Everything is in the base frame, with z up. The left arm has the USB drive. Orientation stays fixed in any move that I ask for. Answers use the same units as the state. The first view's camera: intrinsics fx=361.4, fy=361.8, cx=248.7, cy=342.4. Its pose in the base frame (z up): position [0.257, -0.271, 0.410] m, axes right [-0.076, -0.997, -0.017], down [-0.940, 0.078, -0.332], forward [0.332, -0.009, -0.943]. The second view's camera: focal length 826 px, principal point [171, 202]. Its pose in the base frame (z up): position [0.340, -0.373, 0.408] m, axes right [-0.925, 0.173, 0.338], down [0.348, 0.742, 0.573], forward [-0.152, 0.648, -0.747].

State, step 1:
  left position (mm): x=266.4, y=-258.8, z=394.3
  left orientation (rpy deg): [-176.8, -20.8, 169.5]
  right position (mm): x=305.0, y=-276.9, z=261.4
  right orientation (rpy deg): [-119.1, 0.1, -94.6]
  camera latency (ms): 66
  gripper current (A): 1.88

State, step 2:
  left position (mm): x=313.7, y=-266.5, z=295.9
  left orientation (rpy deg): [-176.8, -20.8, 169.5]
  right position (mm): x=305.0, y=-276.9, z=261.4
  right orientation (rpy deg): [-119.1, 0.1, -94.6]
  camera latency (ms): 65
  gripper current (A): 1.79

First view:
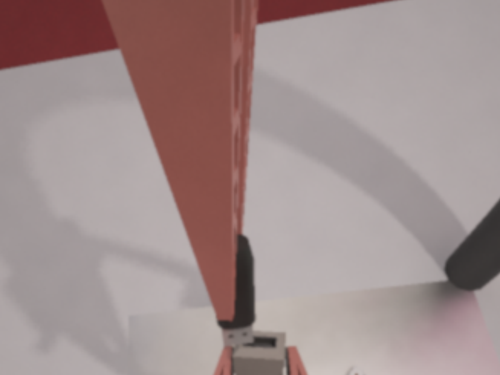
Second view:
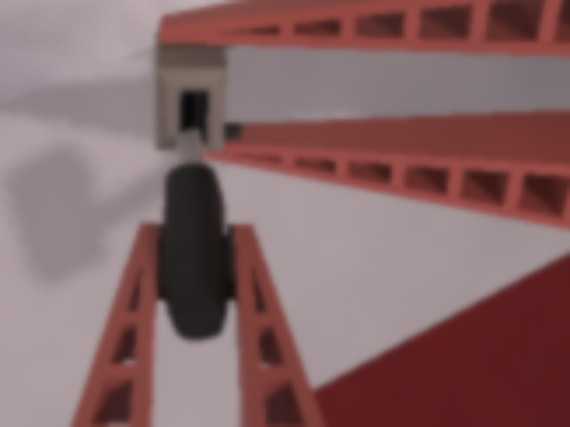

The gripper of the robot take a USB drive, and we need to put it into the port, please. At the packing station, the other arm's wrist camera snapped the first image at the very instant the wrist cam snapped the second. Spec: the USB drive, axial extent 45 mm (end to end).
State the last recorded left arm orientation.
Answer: [-176.8, -20.8, 169.5]

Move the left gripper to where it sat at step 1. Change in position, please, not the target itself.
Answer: x=-47.3, y=7.7, z=98.4
